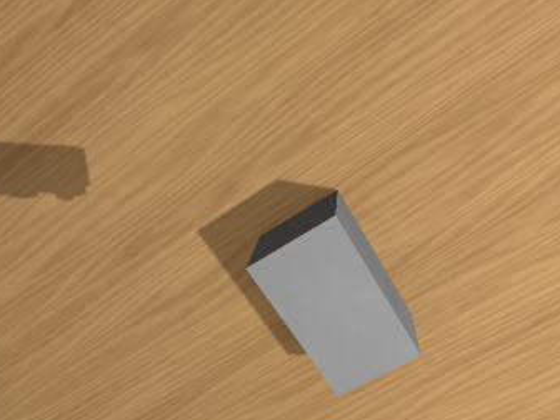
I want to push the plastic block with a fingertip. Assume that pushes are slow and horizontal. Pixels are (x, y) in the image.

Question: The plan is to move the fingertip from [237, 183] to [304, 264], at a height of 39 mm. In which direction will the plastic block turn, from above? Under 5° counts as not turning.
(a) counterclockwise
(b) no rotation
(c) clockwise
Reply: b
